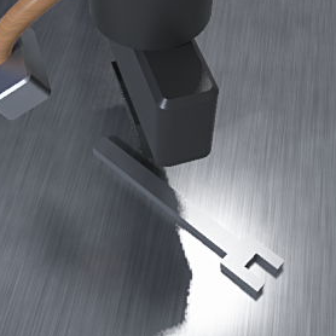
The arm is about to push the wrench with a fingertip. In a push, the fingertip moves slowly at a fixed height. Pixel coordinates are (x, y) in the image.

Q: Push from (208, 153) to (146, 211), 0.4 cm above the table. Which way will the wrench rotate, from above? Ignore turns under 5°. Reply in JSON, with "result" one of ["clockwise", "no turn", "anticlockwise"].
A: {"result": "anticlockwise"}
